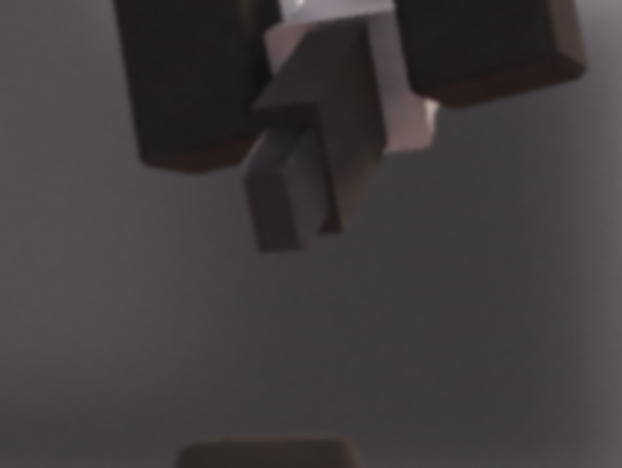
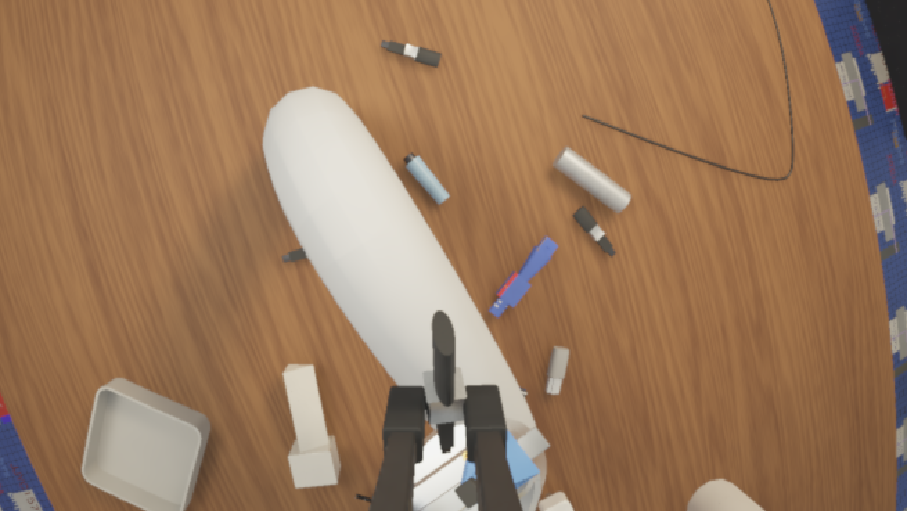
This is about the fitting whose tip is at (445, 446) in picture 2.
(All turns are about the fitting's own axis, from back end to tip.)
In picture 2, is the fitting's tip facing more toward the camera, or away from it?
away
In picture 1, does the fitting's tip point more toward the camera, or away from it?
toward
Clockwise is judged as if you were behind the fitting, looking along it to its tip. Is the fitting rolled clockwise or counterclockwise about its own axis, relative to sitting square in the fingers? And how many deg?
counterclockwise, 8°
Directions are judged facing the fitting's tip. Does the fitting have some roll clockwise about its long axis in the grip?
yes
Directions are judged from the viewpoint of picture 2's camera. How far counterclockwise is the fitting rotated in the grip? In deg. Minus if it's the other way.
8
